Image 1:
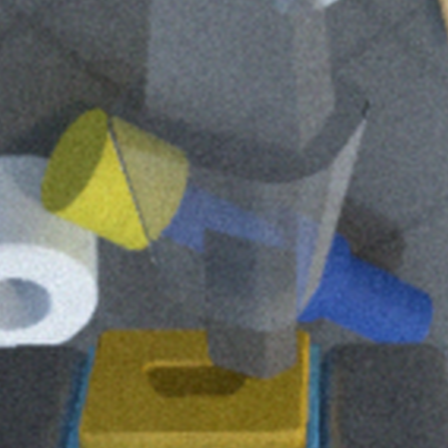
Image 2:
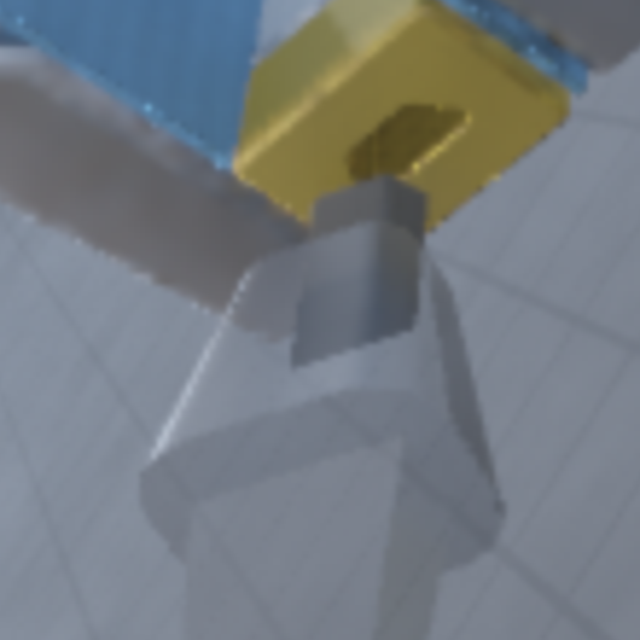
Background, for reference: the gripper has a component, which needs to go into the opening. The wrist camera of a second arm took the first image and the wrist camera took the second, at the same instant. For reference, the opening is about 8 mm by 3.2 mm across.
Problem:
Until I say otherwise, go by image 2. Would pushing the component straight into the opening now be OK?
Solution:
No. Twist the component 22° counterclockwise, as seen from its tail end. Shift the component 1.7 mm right and 3.0 mm towards the camera. Then slide it straight in.
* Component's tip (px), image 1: (245, 361)
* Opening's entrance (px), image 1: (198, 378)
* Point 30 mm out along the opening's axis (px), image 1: (184, 29)
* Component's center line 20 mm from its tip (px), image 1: (240, 136)
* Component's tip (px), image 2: (361, 199)
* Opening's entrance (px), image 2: (400, 146)
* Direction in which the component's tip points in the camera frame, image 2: [-0.03, -0.54, 0.84]
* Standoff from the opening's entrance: 1.3 mm
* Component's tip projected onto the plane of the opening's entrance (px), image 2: (363, 184)
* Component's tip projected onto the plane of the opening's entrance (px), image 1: (245, 375)
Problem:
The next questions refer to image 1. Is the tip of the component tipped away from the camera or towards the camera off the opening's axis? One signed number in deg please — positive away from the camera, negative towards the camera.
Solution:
0
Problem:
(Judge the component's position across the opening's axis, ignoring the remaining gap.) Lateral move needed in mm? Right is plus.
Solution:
-3.4 mm
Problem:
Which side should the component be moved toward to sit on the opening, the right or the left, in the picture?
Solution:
left
